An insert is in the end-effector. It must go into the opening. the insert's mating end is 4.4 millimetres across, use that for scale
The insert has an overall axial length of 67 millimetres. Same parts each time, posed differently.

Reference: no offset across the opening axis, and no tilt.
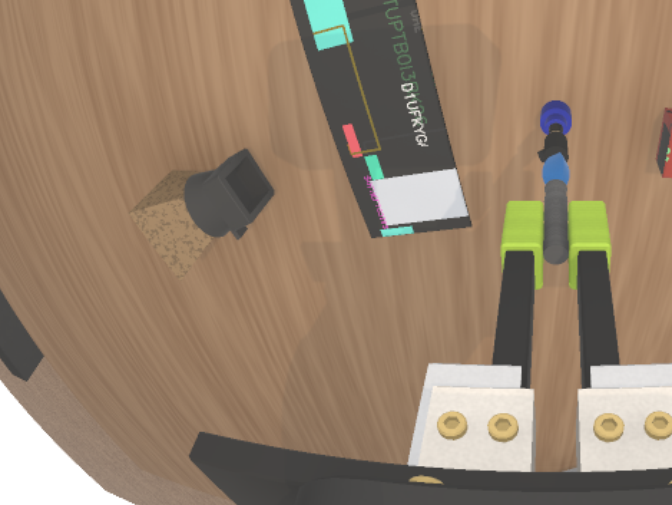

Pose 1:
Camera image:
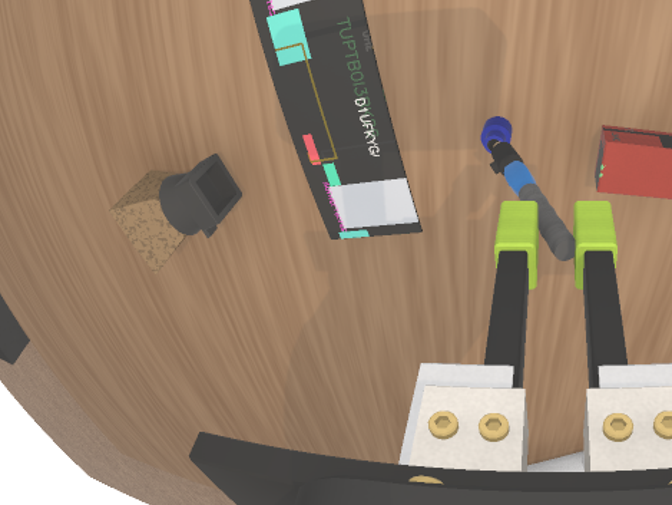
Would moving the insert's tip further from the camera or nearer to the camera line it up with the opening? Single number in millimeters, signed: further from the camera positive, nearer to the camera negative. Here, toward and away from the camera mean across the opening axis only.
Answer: 7.2

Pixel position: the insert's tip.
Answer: (499, 147)

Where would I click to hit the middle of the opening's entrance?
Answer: (494, 145)

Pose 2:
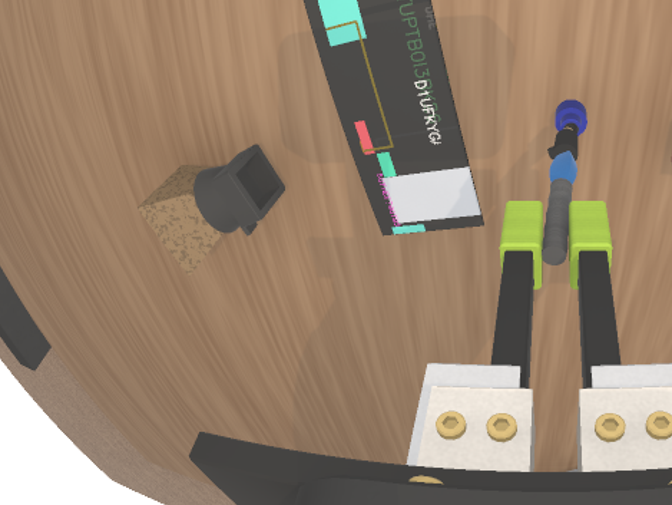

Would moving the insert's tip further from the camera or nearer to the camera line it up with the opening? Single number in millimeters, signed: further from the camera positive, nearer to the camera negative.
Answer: 0.3

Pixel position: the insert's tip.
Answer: (567, 132)

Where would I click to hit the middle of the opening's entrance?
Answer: (571, 129)

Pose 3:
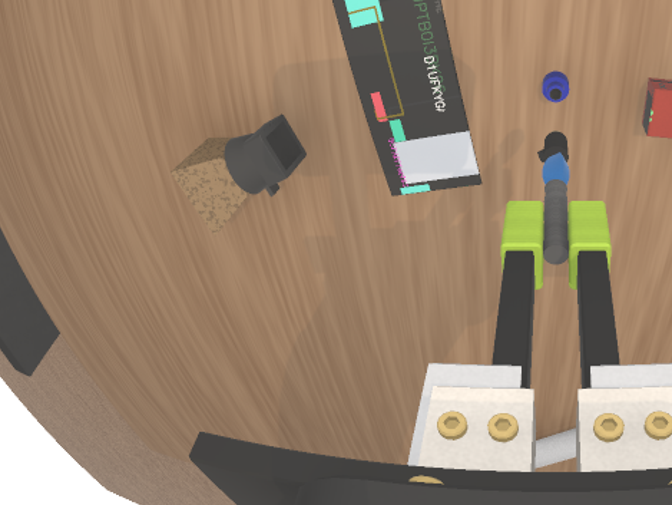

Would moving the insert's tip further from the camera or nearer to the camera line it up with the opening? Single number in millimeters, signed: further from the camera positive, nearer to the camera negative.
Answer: 0.2

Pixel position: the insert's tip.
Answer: (555, 135)

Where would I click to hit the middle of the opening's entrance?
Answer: (555, 94)

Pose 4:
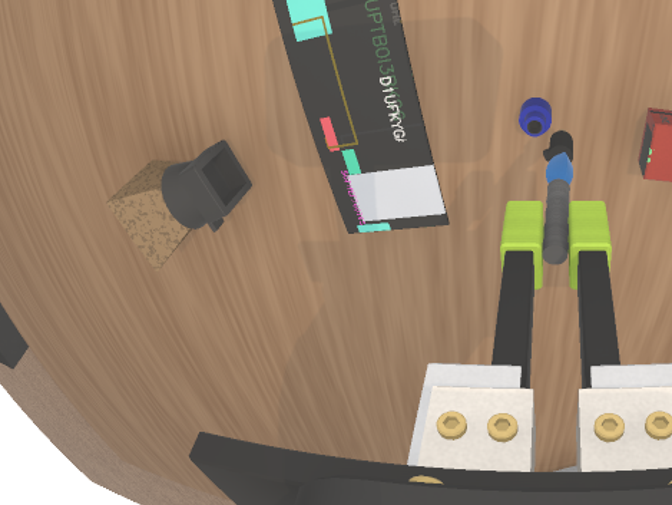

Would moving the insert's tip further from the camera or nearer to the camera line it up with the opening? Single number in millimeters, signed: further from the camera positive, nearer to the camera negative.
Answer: -2.0

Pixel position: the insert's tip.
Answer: (561, 134)

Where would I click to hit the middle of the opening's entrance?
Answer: (534, 127)

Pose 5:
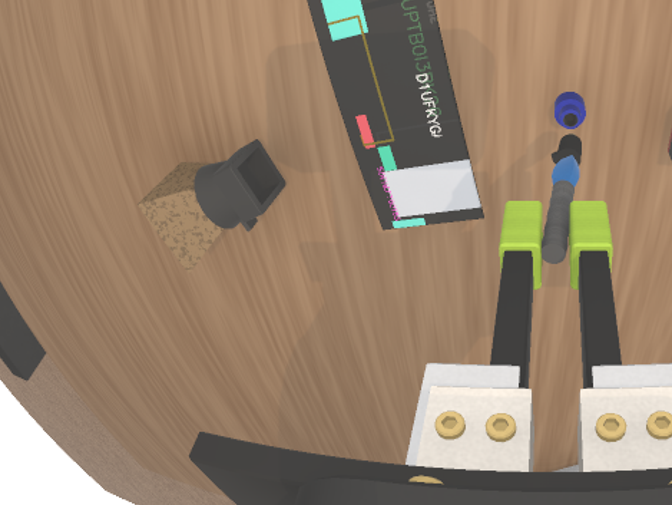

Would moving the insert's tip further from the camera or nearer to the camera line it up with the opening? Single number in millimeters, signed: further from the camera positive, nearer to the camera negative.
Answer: -3.5

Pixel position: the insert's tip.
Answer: (571, 138)

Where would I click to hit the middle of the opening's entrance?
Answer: (570, 120)
